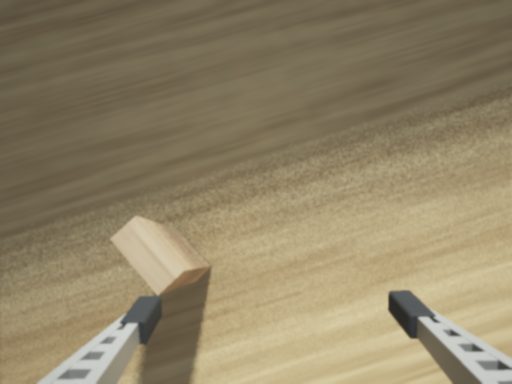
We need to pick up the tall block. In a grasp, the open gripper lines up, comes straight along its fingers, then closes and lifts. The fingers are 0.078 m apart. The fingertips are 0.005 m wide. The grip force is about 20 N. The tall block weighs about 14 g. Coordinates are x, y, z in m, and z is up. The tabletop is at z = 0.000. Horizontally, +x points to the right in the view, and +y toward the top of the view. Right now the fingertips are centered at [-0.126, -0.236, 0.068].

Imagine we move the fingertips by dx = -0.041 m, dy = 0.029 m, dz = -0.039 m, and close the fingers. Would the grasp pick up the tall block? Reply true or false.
true

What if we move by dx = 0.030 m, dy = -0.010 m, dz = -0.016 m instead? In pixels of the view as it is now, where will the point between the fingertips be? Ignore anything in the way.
[350, 324]

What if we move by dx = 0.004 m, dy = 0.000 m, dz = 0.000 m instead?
[285, 303]
